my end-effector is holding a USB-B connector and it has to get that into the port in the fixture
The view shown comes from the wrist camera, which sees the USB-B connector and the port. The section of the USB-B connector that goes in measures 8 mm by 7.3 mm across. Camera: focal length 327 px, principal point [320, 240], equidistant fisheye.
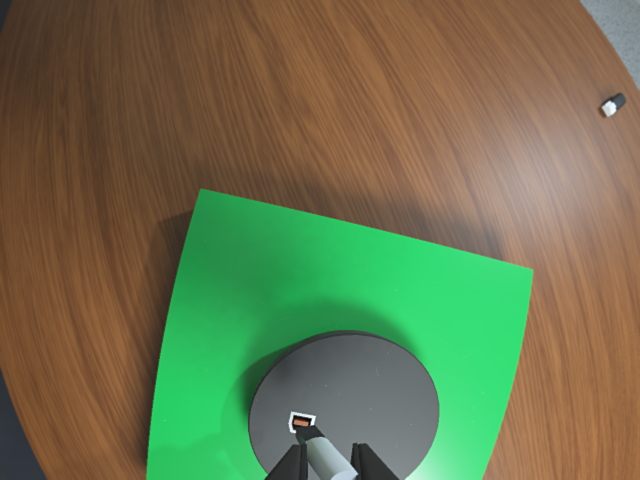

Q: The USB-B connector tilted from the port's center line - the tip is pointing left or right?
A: Left
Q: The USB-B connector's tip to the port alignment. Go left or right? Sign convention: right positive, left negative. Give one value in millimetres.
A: -1.2
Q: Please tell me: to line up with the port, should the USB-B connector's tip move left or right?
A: Left
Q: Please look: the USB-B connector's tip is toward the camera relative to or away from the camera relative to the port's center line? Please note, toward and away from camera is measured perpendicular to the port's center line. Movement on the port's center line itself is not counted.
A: Toward
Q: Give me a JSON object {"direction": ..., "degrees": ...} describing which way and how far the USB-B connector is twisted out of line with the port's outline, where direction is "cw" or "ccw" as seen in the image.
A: {"direction": "ccw", "degrees": 12.7}
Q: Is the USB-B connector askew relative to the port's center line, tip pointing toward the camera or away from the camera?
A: Toward
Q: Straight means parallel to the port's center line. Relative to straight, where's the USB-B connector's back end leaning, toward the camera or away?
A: It's leaning away from the camera.
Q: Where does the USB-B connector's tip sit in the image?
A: [304, 433]
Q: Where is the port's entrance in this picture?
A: [301, 423]
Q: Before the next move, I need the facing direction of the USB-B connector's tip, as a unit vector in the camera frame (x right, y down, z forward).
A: [-0.37, 0.07, 0.93]
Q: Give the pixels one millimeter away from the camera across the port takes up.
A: 1.9
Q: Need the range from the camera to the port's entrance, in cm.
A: 15.5 cm
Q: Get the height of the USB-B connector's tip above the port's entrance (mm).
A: 18.2 mm
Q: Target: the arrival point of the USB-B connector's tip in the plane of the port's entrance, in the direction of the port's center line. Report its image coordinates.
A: [303, 417]
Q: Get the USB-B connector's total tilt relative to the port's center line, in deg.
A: 18.0 deg
